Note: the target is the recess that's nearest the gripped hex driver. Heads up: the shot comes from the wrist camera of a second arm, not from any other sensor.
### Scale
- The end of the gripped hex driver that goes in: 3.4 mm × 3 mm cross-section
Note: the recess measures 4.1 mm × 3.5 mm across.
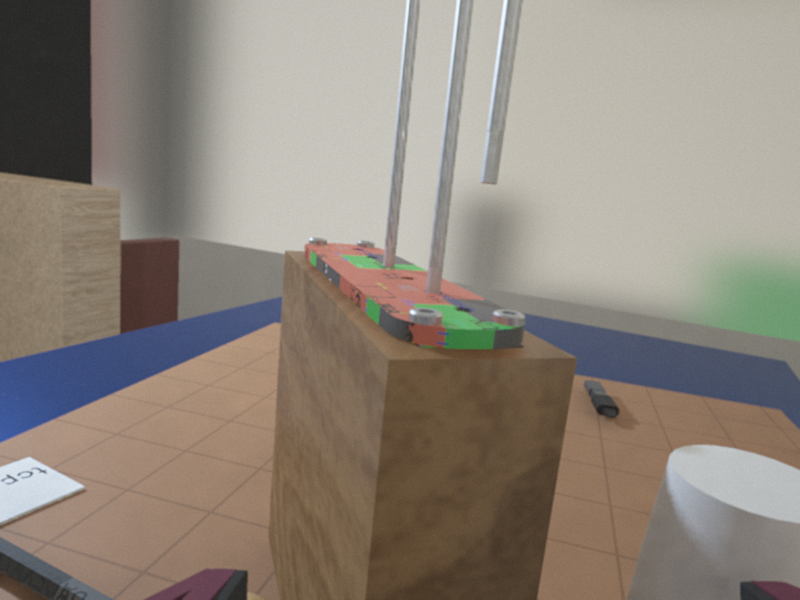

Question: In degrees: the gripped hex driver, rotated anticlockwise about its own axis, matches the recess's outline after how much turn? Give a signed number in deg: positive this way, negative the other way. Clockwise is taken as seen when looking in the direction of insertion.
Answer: 7
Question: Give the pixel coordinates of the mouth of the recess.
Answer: (463, 309)
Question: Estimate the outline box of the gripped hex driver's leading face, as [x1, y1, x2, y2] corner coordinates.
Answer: [480, 182, 496, 184]
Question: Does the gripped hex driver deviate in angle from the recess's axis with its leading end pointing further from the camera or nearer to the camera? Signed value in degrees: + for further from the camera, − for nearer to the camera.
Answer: -1
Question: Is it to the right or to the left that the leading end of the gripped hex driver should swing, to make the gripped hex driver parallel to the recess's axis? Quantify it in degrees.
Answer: 1° right
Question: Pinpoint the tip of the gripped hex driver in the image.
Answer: (488, 183)
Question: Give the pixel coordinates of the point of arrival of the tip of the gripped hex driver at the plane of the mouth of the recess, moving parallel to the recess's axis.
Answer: (472, 310)
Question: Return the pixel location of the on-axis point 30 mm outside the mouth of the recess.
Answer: (482, 160)
